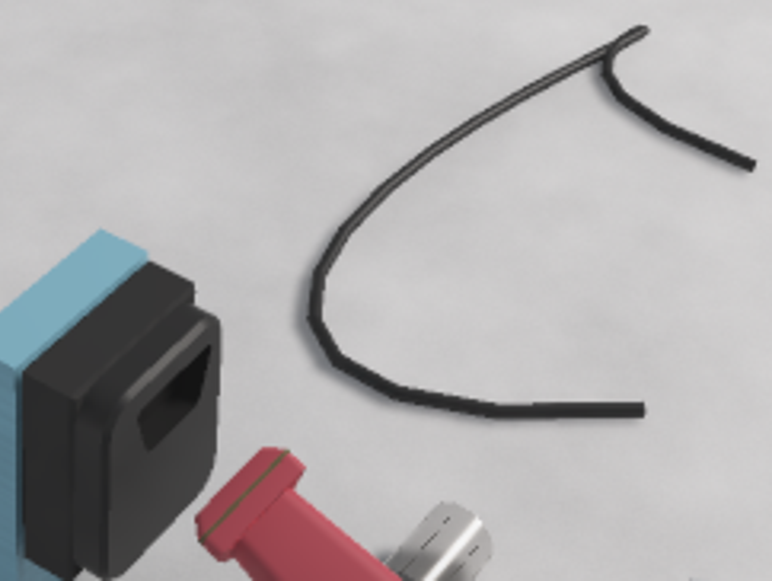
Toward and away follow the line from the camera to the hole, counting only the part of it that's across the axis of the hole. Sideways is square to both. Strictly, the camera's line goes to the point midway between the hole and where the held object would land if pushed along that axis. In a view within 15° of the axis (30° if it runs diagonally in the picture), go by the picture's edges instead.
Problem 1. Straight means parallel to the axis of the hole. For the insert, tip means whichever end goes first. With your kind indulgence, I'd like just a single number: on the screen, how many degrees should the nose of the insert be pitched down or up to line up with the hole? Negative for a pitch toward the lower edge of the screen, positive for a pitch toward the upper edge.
-16°
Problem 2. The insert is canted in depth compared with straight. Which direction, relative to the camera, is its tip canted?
Toward the camera
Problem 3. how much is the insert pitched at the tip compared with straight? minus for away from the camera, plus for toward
+13°
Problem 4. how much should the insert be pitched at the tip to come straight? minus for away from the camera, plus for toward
-13°
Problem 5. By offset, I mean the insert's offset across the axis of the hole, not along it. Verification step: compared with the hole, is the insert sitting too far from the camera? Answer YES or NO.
NO
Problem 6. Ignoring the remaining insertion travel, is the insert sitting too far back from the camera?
No.
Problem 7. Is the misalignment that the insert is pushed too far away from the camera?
No
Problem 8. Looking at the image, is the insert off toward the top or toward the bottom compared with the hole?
It's off toward the bottom of the image.
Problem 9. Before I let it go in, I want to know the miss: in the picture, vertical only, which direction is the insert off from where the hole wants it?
Down
